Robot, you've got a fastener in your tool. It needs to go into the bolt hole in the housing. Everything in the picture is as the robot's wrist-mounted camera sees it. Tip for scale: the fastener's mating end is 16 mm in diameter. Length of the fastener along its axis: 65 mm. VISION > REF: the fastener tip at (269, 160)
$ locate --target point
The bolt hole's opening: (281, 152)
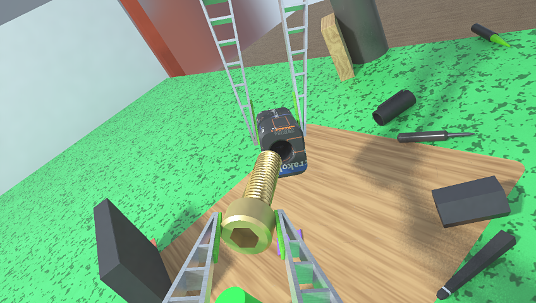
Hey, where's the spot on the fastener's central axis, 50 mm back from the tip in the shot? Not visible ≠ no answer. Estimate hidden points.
(251, 215)
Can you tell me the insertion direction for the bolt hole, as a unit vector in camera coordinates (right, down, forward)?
[-0.07, -0.34, 0.94]
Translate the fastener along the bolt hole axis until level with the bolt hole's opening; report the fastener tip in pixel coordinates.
(268, 153)
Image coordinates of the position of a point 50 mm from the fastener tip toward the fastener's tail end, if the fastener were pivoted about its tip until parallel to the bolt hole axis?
(277, 198)
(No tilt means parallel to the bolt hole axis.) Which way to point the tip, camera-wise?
Away from the camera.
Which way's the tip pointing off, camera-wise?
Toward the camera.
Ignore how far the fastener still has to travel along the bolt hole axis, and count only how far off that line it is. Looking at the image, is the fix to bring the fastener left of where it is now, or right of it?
The fix is to bring it right.
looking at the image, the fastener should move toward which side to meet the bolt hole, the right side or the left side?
the right side
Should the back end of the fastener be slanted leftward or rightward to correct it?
It should be slanted rightward.
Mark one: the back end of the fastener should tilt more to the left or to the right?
right
